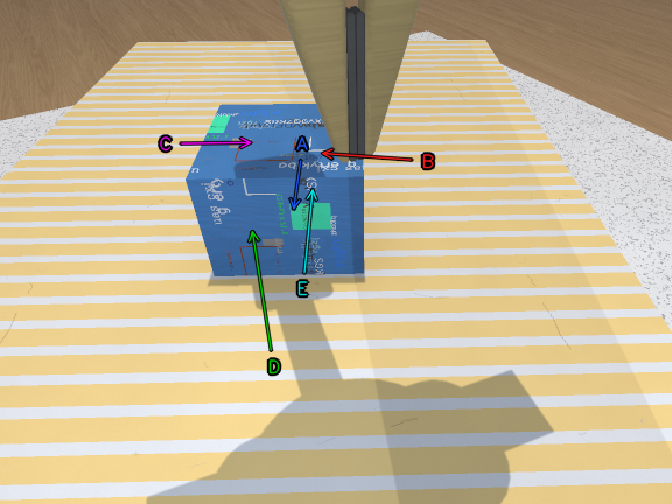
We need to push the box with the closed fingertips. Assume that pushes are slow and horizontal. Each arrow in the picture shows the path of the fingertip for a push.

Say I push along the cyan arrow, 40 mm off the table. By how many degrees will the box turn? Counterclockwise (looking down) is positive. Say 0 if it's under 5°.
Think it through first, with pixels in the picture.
The push goes from (304, 273) to (312, 190).
In the picture, it goes mostly up.
The center of mass is at (290, 186). Projected to the push's height, it's at (287, 162).
The push's line passes right of the center of mass.
Pushing up, right of the center of mass, turns it counterclockwise.
Answer: 10
